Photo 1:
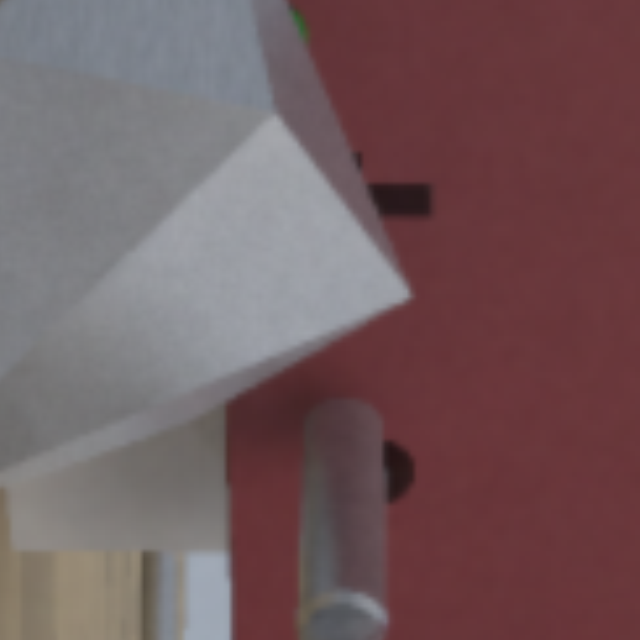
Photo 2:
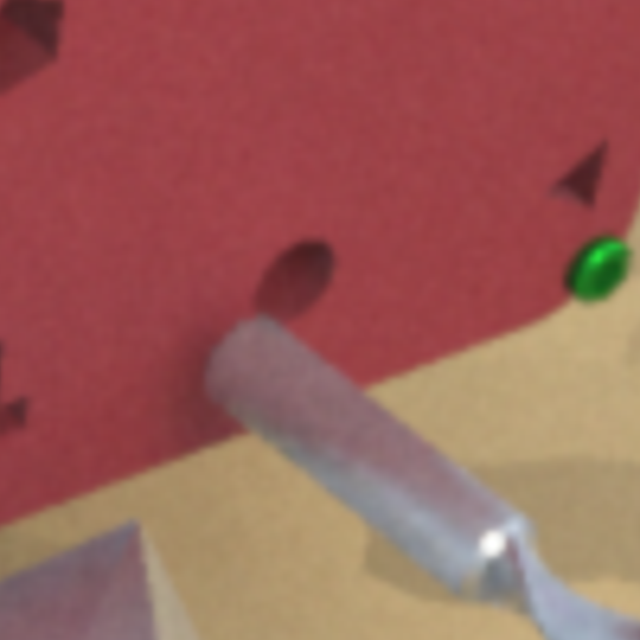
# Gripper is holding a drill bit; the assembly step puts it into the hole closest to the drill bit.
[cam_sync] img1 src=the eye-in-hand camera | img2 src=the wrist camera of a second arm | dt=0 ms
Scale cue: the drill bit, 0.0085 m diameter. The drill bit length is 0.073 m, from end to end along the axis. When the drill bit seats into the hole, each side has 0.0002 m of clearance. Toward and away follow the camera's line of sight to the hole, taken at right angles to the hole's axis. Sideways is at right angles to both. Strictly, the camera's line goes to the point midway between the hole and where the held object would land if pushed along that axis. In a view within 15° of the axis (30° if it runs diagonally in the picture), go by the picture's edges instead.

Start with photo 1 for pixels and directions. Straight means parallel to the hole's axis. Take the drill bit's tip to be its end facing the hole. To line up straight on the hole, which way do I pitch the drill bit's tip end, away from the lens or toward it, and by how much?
Away from the lens, 4°
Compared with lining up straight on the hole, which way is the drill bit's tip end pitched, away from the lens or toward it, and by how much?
Toward the lens, 4°
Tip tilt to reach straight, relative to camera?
4° away from the camera.
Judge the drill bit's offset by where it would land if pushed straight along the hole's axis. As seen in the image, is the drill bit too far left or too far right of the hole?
Too far left
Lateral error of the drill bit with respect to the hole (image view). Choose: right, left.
Left
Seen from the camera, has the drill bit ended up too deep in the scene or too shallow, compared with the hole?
Too shallow
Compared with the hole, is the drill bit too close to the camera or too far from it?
Too close
